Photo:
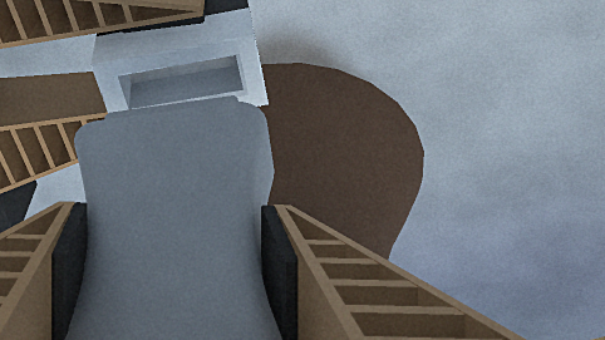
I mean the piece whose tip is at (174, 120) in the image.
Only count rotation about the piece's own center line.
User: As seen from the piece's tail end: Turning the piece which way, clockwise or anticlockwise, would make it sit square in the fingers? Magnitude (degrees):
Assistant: clockwise, 10°
